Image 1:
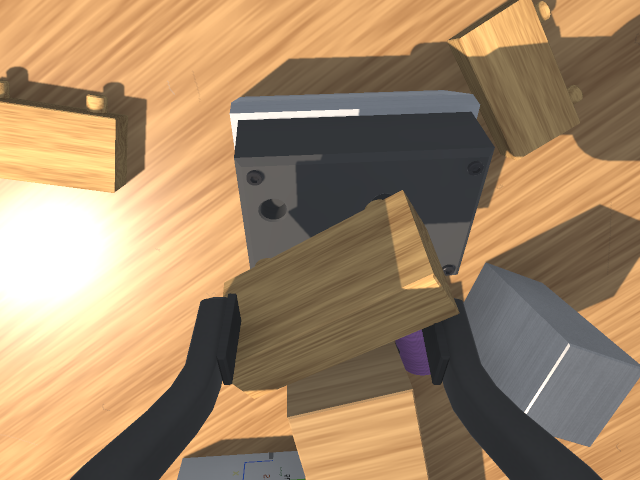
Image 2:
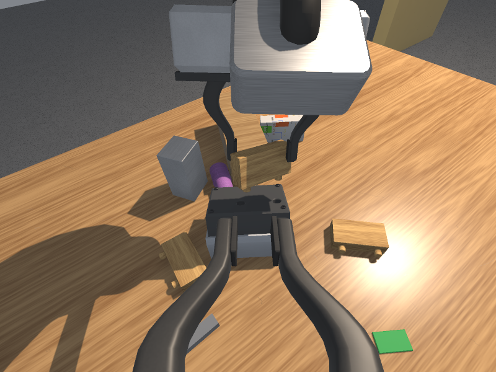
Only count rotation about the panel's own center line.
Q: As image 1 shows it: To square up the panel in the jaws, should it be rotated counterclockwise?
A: No
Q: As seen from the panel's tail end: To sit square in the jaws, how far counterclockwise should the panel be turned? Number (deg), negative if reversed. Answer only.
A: -32
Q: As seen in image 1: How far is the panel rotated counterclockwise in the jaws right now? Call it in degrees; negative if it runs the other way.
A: 32
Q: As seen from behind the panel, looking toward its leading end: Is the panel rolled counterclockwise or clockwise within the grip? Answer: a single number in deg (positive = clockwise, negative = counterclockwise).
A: -32
